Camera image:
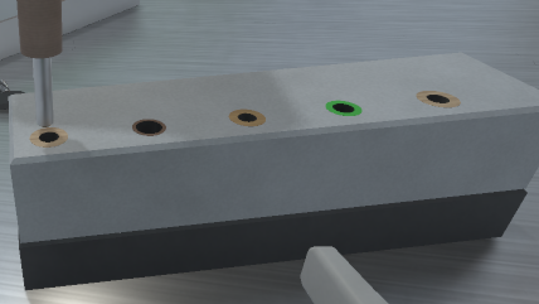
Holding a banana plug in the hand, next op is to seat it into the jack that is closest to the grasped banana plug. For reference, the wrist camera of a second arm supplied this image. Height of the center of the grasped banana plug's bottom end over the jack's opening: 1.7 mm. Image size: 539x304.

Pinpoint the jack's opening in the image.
[48, 137]

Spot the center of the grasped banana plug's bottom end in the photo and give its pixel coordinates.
[45, 124]

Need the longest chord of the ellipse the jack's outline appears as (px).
20 px

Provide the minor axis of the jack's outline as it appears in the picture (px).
10 px

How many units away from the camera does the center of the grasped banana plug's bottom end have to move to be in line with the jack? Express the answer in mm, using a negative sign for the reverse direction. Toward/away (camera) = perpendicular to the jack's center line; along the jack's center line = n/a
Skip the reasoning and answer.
-3.2

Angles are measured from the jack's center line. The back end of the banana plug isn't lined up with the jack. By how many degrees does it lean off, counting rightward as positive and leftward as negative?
+2°

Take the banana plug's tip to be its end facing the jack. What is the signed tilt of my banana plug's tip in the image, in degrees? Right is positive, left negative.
-2°

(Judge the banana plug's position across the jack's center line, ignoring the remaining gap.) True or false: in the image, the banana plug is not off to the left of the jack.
False
